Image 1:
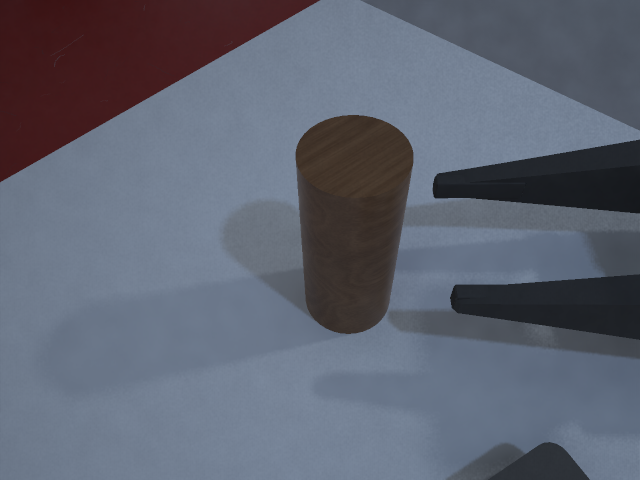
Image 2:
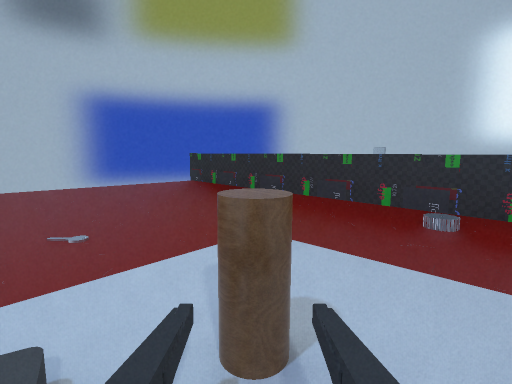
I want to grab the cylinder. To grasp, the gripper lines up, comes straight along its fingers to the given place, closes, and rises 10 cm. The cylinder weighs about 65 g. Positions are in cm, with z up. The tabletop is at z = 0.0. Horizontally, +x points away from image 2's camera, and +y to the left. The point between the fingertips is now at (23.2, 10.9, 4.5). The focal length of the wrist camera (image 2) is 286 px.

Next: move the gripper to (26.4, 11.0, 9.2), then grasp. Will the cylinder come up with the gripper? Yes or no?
Yes
